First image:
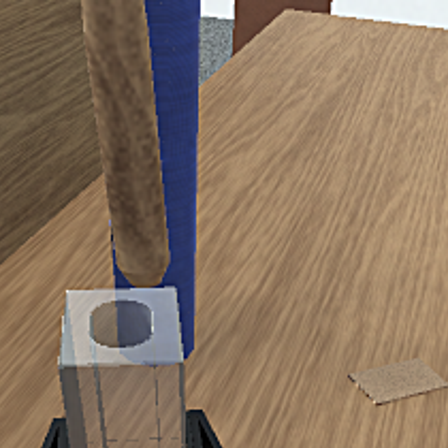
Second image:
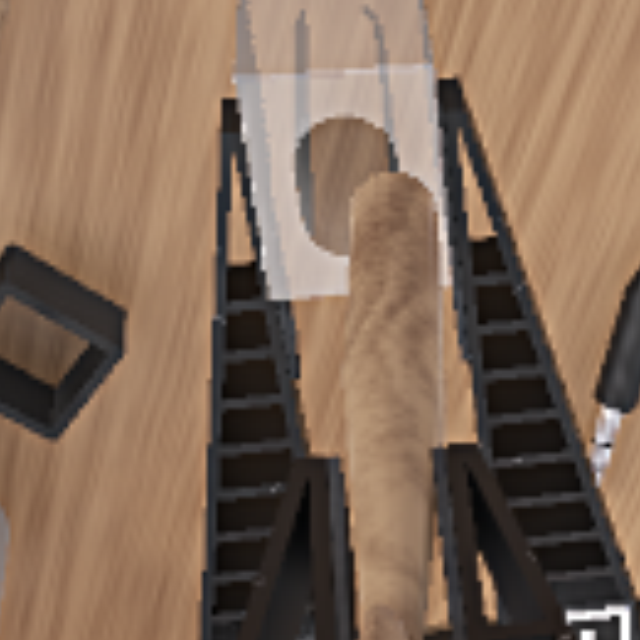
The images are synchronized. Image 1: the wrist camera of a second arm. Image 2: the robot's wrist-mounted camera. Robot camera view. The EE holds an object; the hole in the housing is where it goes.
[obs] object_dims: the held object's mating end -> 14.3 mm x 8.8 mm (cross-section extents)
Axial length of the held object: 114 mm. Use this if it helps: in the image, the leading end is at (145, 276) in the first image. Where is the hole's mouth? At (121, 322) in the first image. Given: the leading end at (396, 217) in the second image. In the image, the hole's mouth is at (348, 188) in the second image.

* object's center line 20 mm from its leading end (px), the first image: (131, 155)
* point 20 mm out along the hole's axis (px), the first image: (111, 212)
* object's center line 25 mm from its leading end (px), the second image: (395, 338)
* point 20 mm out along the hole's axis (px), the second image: (354, 275)
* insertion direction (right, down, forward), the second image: [-0.15, -0.63, 0.76]
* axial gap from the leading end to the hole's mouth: 8.6 mm
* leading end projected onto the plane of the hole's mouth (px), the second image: (392, 182)
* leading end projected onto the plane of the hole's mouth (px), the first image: (148, 320)
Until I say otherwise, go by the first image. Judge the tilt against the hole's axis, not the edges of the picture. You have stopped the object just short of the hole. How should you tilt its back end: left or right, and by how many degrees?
Right, 3°
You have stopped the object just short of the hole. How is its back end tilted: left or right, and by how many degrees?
Left, 3°
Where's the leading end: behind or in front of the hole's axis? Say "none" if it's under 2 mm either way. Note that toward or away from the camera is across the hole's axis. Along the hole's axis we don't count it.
none
